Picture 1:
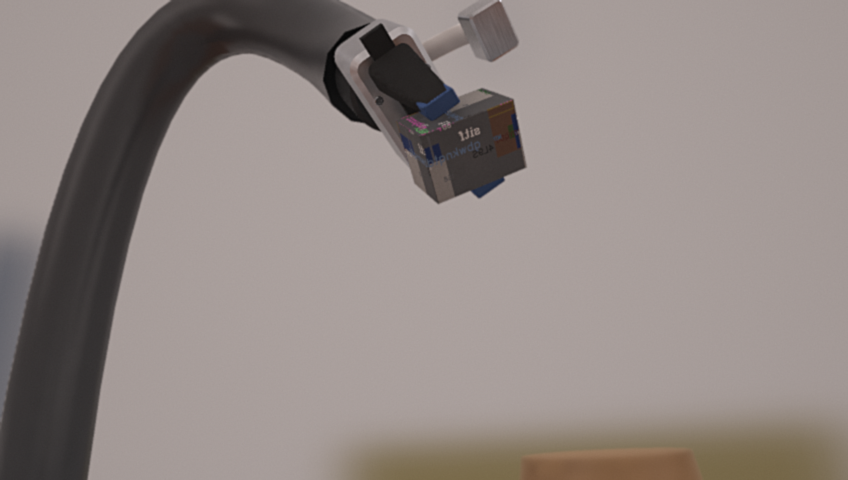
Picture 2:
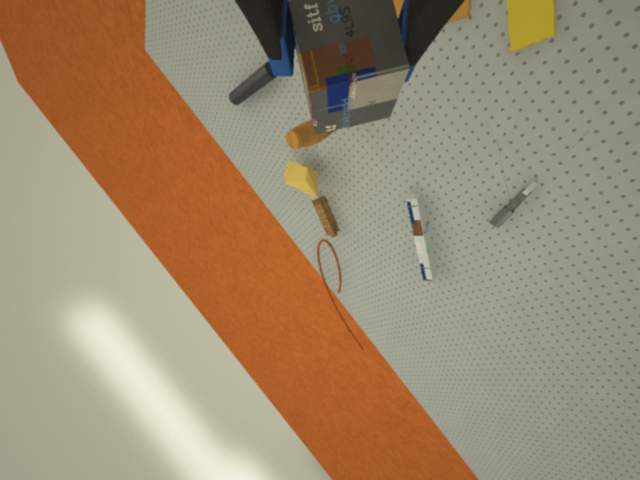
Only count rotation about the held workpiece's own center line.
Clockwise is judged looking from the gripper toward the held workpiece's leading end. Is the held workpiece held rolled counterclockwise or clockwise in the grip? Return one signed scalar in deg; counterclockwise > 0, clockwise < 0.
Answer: +16

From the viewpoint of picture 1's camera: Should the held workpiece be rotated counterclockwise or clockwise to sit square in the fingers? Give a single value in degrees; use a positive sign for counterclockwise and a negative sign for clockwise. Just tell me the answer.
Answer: +16

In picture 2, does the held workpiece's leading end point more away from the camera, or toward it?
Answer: away
